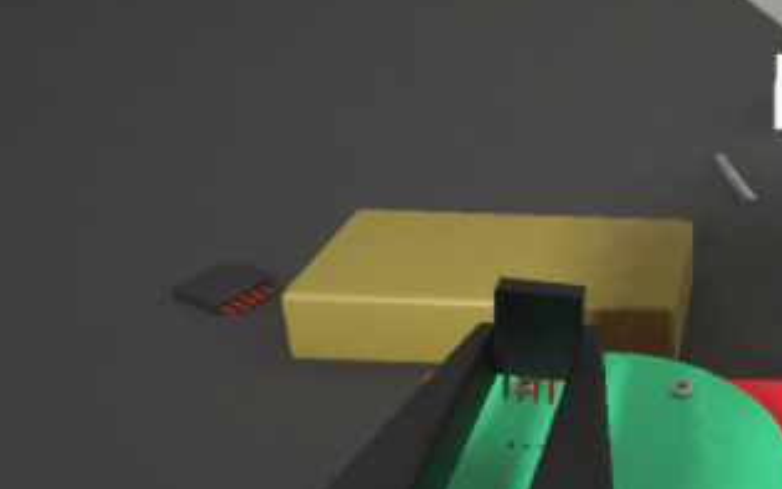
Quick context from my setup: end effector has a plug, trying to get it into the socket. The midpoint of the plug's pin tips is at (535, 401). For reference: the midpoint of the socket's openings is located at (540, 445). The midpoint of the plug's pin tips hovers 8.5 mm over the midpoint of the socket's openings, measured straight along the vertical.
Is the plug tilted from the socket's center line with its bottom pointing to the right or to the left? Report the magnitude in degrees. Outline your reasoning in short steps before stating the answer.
Bottom at (535, 401)
20 mm back along its center line: (540, 298)
If it were straight, that would be at (528, 298)
The difference has a component of 11.8 px to the right
At about 6.45 px/mm, that's 11.8 / 6.45 = 1.8 mm
Its back end leans asin(1.8 / 20) = 5° that way, so its bottom points to the left
=> 5° left

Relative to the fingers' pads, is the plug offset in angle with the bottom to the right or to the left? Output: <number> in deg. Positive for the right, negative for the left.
-5
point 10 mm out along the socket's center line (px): (536, 397)
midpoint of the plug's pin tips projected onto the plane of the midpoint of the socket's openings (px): (538, 442)
